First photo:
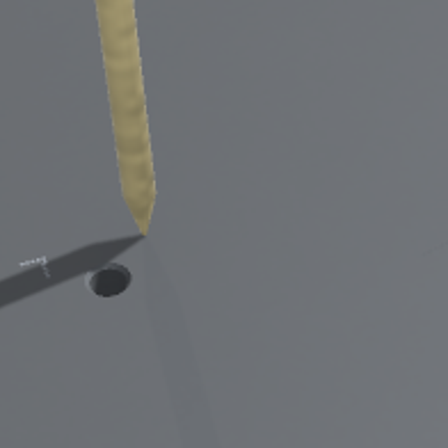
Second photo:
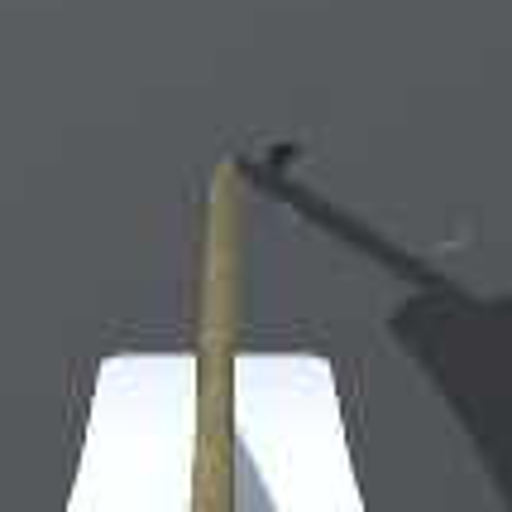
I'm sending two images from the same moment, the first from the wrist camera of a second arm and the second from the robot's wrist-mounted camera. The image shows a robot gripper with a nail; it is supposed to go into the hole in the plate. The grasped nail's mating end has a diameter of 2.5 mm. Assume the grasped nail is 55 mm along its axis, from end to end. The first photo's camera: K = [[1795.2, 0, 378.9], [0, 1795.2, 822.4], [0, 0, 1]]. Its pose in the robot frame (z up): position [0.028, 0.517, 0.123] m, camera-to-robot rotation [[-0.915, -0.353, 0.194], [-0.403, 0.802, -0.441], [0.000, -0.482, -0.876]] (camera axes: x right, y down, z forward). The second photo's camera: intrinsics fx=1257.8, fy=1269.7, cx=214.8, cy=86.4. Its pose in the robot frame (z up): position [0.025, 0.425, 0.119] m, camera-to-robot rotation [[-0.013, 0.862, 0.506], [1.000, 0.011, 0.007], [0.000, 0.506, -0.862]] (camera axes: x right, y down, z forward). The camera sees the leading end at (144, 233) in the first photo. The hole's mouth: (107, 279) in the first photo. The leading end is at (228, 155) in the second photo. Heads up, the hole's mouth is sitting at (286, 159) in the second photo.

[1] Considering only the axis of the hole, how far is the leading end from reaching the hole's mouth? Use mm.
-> 0.2 mm

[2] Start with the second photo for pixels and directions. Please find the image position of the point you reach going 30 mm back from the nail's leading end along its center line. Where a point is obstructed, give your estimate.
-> (215, 398)

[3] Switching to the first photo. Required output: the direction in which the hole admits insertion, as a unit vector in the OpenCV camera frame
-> [0.00, 0.48, 0.88]

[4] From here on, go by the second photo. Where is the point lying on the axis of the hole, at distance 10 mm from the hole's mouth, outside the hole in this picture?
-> (292, 226)

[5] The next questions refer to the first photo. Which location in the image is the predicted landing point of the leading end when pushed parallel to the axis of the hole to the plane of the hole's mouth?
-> (144, 235)

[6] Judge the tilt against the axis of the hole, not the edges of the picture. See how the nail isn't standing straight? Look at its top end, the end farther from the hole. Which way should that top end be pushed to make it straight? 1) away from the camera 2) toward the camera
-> 2

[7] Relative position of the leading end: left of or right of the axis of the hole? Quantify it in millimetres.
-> right, 3.3 mm

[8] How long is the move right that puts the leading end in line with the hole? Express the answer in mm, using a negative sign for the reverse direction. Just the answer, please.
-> -3.3

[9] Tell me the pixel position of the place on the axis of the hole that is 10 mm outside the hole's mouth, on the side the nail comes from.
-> (89, 173)

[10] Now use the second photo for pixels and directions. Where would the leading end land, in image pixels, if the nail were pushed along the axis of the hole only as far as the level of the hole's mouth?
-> (228, 154)

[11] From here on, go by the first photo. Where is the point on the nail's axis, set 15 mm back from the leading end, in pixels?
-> (122, 62)

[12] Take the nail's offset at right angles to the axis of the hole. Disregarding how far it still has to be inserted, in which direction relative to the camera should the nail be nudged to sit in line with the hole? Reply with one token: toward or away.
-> toward
